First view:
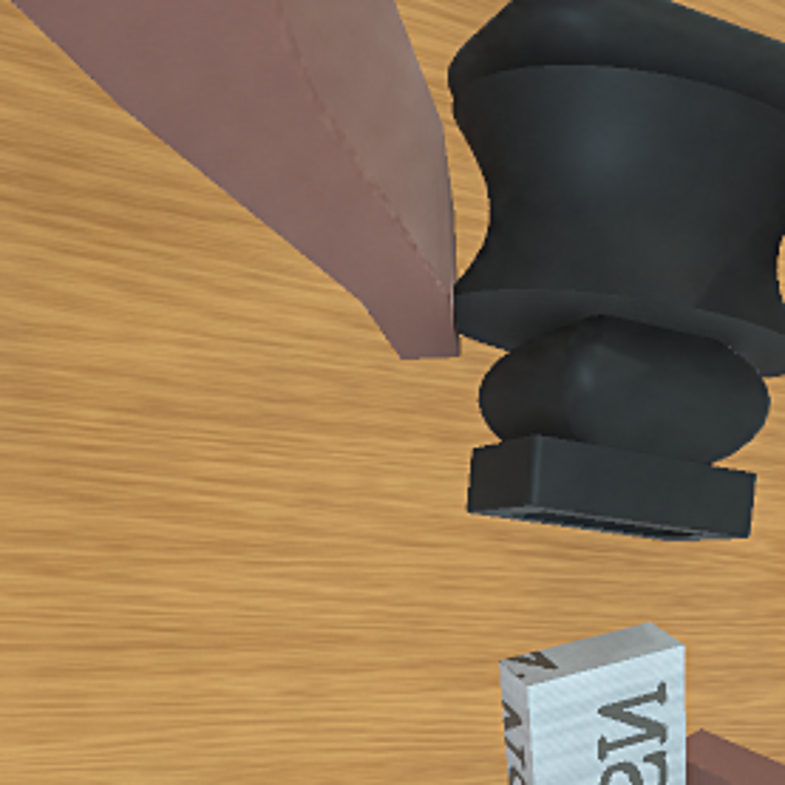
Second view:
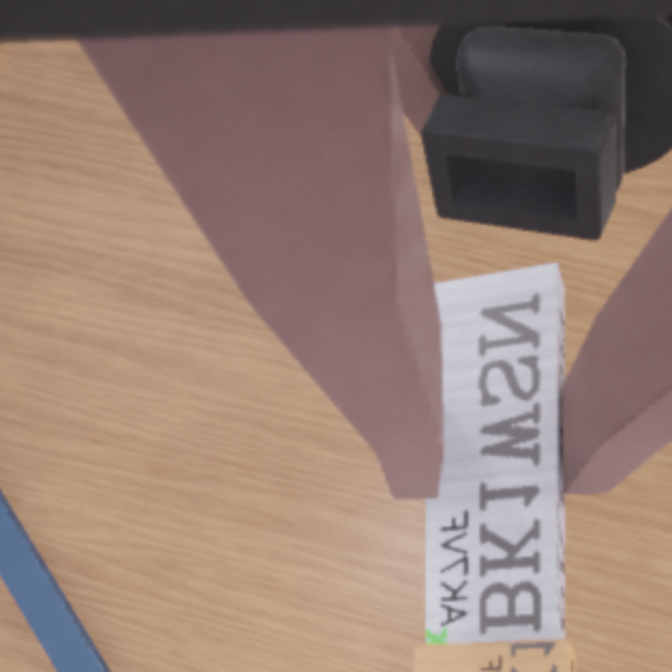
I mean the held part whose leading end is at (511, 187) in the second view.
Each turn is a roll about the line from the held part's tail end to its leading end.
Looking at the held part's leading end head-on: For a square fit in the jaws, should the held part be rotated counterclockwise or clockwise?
counterclockwise
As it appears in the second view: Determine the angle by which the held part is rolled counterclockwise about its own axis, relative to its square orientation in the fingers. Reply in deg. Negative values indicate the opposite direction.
-27
